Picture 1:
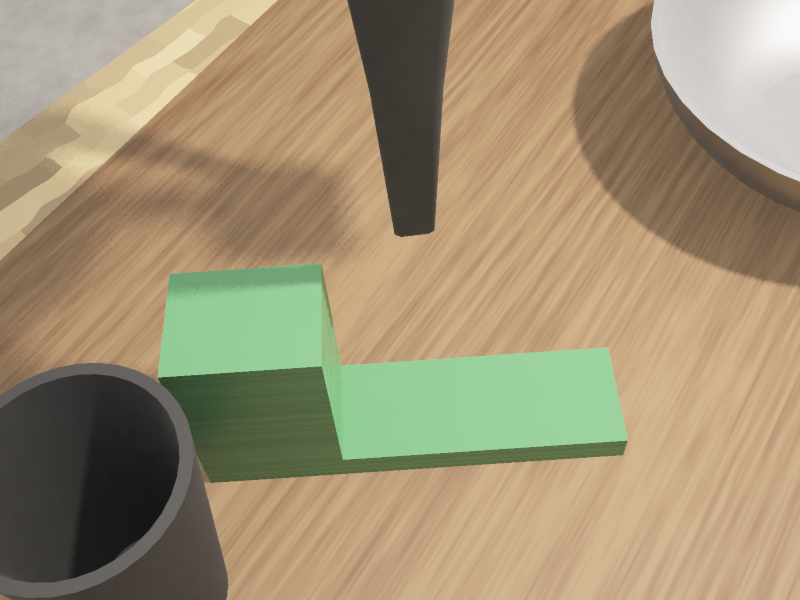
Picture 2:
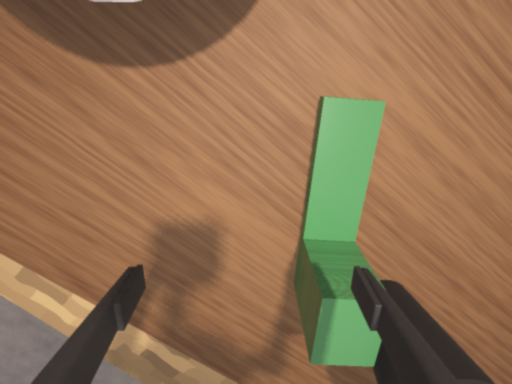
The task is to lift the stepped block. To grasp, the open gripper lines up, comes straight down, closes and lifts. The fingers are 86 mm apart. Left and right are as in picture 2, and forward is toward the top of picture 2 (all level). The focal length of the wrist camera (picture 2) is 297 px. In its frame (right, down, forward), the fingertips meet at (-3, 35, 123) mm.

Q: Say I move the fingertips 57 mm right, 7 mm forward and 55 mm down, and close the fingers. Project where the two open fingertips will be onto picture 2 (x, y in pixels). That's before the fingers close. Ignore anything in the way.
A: (273, 205) and (419, 206)

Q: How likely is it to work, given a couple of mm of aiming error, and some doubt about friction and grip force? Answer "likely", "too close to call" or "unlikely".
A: unlikely

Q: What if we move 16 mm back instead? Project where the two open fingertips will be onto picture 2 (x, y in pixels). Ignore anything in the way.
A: (149, 307) and (347, 308)

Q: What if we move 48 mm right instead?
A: (260, 274) and (465, 275)

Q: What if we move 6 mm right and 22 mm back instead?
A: (164, 316) and (358, 317)

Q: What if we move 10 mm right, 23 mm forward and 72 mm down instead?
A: (195, 171) and (335, 173)
